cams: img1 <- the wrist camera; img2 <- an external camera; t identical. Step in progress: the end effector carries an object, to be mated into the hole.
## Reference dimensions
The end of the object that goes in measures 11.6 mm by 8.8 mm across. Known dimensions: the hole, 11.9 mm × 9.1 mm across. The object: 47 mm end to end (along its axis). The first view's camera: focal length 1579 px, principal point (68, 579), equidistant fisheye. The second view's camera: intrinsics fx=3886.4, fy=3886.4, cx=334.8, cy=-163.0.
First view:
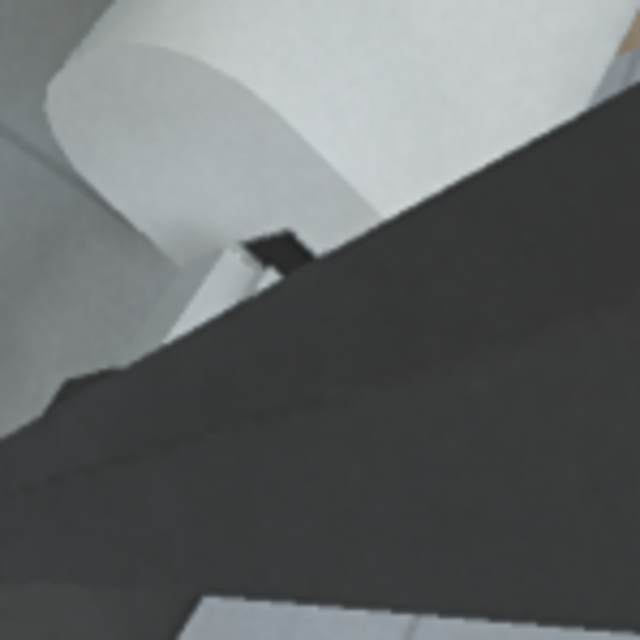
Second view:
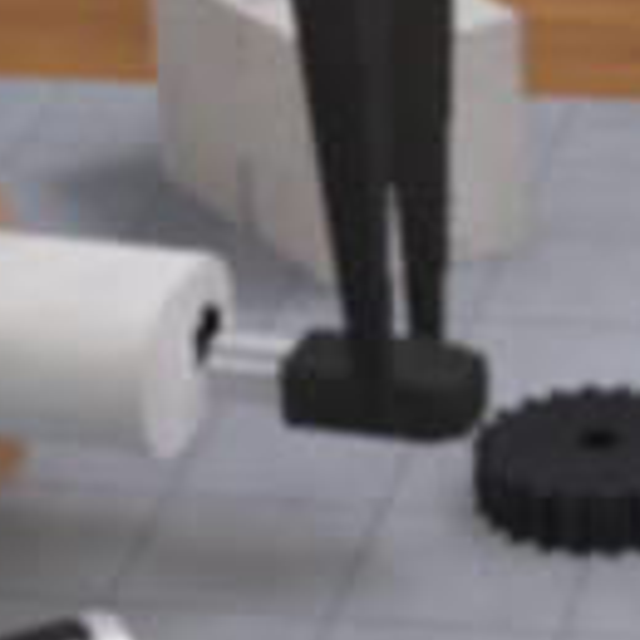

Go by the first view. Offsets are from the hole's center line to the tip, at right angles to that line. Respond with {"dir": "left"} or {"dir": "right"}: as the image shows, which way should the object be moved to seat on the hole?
{"dir": "right"}

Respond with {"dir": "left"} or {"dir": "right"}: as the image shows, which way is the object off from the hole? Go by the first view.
{"dir": "left"}

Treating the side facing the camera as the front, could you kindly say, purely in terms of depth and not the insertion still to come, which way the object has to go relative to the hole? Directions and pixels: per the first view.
Toward the front
